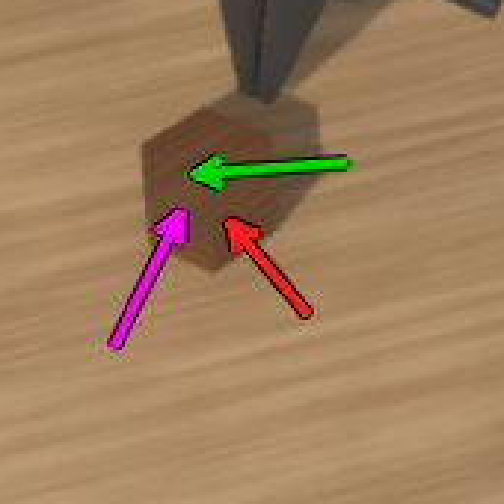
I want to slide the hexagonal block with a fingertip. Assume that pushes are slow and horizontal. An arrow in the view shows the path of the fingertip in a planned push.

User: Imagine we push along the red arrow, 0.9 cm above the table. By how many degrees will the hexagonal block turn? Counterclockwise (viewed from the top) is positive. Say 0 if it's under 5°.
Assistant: 0
